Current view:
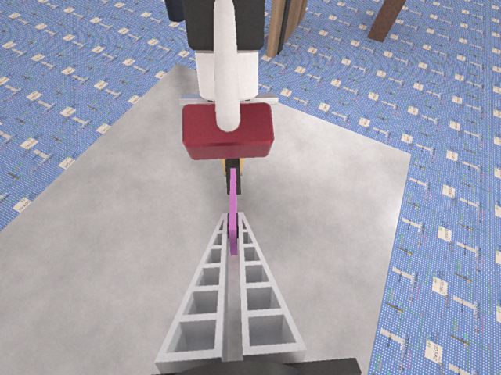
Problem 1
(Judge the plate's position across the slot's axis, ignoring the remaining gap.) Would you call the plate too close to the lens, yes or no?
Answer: Yes
